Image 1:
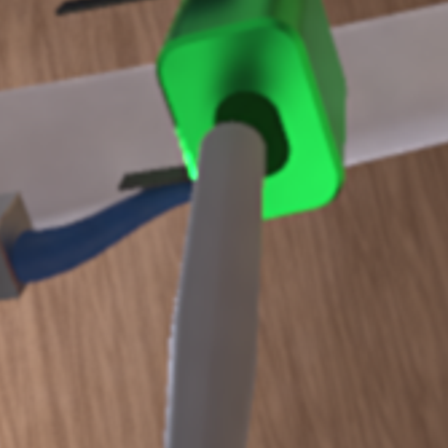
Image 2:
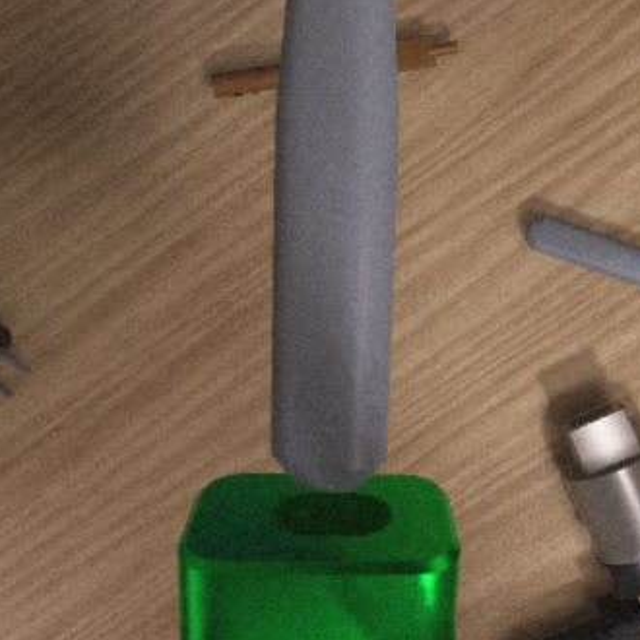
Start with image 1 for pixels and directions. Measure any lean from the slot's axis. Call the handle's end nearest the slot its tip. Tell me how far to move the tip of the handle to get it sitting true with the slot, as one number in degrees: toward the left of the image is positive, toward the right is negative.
-4°
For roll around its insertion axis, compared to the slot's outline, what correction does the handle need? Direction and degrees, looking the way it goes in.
Counterclockwise 19°
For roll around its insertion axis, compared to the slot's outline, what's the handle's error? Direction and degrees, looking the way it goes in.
Clockwise 19°
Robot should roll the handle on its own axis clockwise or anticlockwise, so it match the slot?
anticlockwise
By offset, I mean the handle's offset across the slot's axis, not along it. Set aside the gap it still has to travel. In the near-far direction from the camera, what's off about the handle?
It's too far from the camera.
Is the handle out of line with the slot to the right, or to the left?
left
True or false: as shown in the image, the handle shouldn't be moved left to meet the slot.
True
